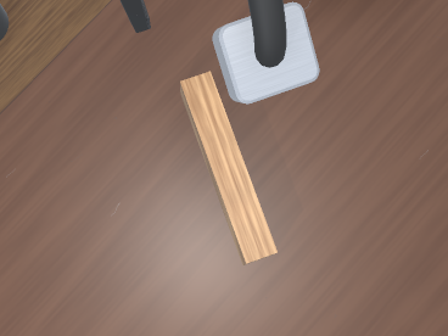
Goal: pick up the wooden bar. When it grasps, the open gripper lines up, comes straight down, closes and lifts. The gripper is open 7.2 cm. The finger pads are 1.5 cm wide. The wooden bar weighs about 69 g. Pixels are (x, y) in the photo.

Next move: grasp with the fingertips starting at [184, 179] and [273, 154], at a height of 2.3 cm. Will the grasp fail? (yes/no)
no
